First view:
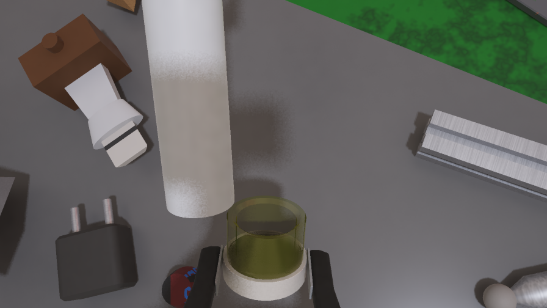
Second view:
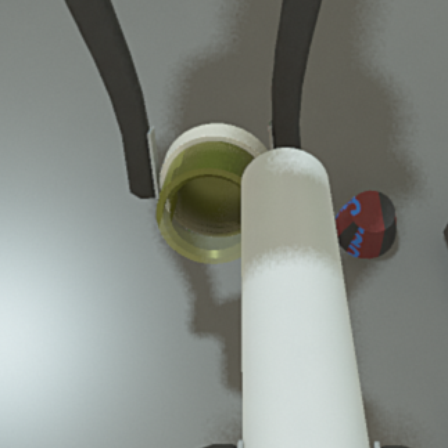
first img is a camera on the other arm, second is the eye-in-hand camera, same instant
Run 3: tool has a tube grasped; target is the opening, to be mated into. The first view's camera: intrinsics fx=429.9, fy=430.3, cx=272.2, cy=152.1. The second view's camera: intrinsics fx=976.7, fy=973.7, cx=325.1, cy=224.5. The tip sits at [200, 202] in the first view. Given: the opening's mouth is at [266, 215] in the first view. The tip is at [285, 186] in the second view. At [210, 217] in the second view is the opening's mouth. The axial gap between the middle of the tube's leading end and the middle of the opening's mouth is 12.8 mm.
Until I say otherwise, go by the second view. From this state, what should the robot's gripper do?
Swing the tube's rear end 4.6 degrees left and 3.4 degrees towards the camera, pivoting on its tip. Move the tube 16.6 mm left and 18.0 mm away from the camera. Then guide it straight in.
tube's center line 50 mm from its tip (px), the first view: [185, 31]
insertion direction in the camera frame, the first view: [-0.04, 0.91, 0.41]
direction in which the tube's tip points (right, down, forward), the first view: [0.03, 0.94, 0.34]
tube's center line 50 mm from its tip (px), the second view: [295, 322]
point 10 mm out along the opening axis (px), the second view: [207, 237]
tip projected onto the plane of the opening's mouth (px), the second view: [286, 162]
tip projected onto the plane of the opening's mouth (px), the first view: [202, 237]
